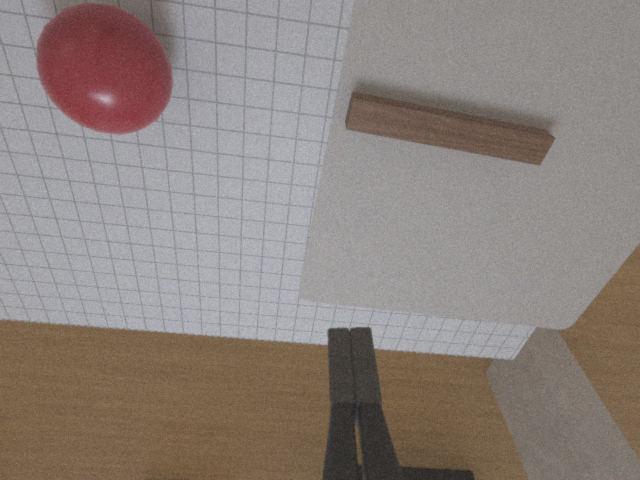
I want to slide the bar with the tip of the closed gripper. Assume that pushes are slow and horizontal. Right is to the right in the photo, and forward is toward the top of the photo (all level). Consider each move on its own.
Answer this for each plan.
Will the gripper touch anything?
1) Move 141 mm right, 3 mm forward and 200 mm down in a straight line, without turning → Yes.
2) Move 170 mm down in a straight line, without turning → No.
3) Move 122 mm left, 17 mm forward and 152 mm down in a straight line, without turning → Yes.
